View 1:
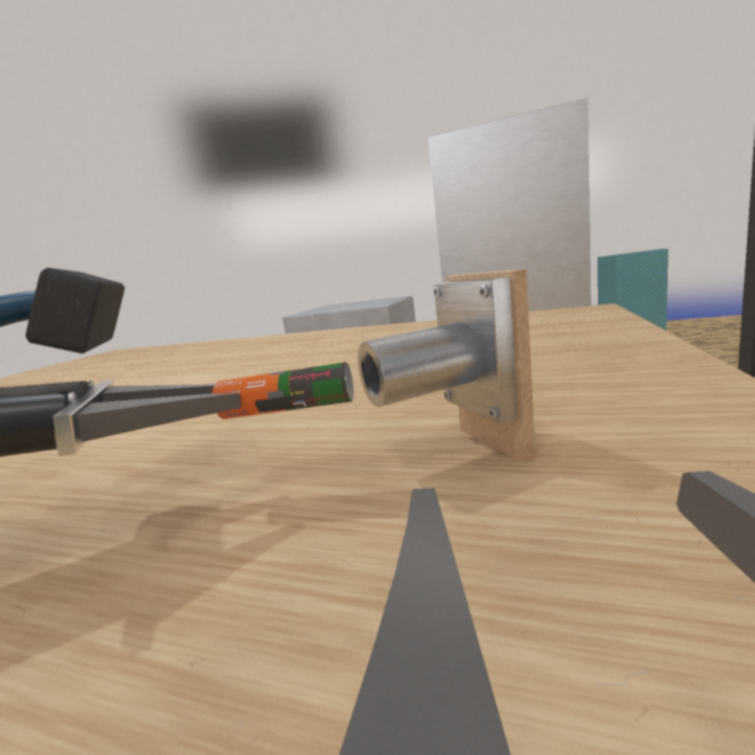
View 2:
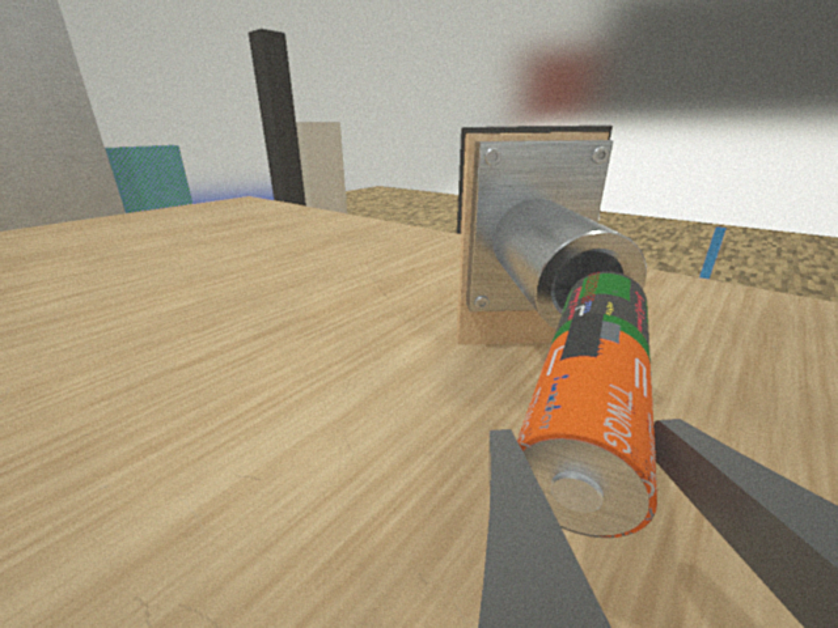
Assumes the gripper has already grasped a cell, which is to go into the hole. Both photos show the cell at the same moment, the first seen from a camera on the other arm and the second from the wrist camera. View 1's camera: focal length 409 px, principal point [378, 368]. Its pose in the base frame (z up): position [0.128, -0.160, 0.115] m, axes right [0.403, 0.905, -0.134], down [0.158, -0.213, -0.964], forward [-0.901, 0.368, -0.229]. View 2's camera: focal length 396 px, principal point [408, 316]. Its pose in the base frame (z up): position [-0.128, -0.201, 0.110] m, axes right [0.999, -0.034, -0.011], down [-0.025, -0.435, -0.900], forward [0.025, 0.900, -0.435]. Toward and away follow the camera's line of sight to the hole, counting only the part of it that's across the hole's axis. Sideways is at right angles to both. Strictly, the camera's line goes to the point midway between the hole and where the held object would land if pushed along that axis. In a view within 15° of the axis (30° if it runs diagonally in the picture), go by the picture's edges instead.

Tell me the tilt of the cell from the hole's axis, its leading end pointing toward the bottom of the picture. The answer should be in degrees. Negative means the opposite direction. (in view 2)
-19
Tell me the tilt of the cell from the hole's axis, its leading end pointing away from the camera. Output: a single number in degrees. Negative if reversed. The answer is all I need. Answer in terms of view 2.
22
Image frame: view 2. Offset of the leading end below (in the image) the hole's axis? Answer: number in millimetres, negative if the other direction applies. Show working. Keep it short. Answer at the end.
Leading end at [605, 305], hole at [590, 286]
Gap along the axis ≈ 11.5 mm
Pushed straight in, it lands at [588, 290]
Its miss has a component of 4.5 px toward the bottom of the picture
Scale that way ≈ 3.35 px/mm
Offset = 4.5 / 3.35 = 1.3 mm
So: 1.3
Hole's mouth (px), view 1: [370, 374]
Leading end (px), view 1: [349, 381]
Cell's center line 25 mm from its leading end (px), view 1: [303, 388]
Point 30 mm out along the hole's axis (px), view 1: [314, 388]
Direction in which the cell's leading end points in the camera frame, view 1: [0.98, -0.14, -0.12]
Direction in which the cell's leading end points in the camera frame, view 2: [0.45, -0.43, 0.78]
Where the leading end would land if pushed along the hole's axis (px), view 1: [370, 376]
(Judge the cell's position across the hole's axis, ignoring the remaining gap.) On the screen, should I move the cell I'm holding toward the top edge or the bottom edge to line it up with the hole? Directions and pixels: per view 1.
top
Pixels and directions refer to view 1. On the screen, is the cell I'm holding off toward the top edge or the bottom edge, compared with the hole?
bottom
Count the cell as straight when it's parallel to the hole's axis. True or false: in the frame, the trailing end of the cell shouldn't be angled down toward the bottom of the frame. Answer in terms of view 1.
False
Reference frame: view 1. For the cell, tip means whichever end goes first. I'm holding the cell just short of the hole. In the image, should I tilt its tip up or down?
Up
